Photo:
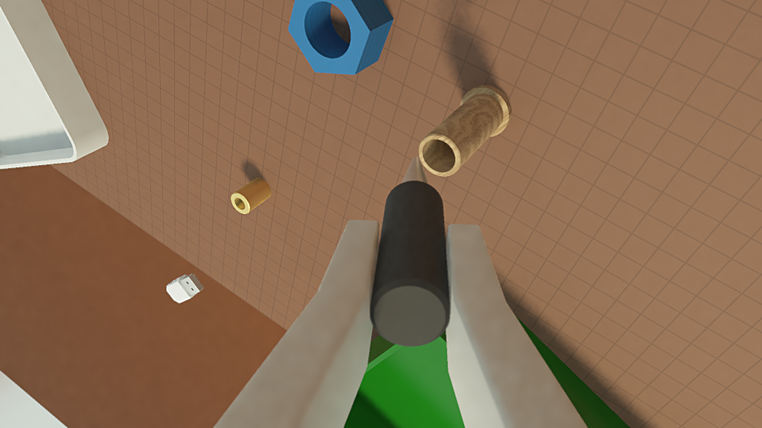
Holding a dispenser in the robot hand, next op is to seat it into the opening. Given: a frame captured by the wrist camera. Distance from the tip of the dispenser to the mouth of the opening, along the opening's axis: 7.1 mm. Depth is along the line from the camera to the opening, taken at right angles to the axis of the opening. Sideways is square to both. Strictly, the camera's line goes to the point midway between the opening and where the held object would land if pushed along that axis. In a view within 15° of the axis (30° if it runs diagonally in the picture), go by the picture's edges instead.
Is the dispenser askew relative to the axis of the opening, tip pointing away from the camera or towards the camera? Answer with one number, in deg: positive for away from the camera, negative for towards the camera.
25
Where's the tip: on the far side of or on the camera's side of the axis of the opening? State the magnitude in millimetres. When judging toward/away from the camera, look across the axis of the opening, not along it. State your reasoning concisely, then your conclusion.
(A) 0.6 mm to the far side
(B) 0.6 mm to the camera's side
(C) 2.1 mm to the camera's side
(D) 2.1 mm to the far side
Tip at (416, 160), opening at (438, 156)
Gap along the axis ≈ 7.1 mm
Pushed straight in, it lands at (426, 150)
Its miss has a component of 5.2 px away from the camera
Scale that way ≈ 2.5 px/mm
Offset = 5.2 / 2.5 = 2.1 mm
Final answer: D
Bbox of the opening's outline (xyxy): [422, 139, 455, 172]
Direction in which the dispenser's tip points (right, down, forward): [0.07, -0.41, 0.91]
